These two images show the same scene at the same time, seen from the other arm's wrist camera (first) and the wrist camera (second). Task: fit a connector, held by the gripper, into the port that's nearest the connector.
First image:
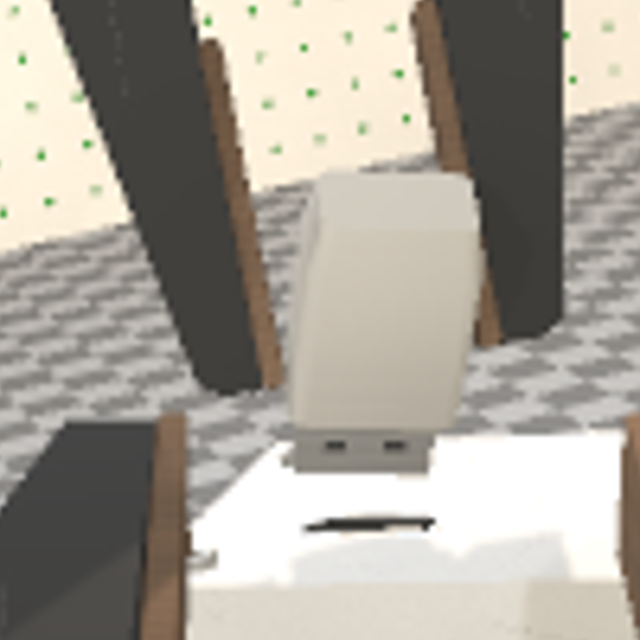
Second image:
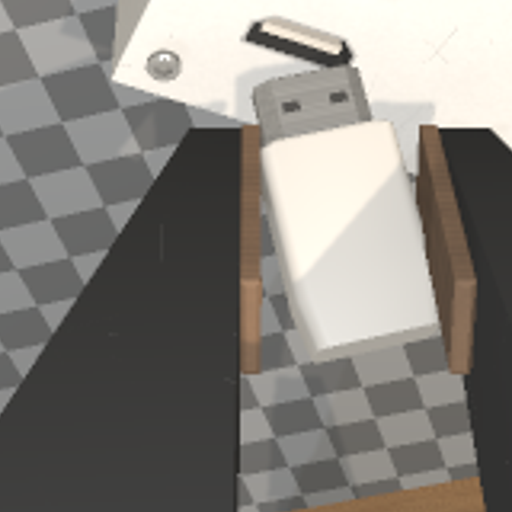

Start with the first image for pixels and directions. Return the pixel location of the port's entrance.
(369, 525)
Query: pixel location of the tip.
(359, 460)
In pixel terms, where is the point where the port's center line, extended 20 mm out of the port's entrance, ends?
(338, 342)
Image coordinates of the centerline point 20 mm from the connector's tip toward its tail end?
(380, 316)
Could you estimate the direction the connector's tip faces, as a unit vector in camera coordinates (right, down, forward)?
[-0.08, 0.78, 0.62]
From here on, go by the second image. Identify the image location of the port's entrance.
(301, 42)
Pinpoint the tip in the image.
(305, 77)
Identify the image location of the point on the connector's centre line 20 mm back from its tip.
(344, 225)
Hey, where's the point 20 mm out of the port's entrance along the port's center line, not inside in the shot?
(309, 146)
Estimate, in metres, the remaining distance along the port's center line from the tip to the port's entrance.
0.0071 m
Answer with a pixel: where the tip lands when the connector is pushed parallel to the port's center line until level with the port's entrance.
(302, 42)
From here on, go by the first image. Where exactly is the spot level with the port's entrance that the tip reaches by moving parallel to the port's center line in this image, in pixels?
(370, 525)
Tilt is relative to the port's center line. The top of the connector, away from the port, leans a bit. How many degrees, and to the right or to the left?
13° to the right
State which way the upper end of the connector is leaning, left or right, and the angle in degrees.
Right, 13 degrees
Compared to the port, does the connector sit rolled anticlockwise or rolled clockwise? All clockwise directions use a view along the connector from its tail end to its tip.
Anticlockwise
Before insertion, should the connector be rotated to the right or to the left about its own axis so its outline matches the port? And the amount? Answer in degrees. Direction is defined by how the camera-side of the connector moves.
23° left
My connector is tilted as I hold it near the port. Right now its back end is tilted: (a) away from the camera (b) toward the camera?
b
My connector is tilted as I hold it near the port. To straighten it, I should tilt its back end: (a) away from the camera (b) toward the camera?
a
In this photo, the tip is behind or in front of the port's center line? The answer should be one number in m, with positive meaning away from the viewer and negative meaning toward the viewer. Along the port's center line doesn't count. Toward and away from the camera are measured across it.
0.0000
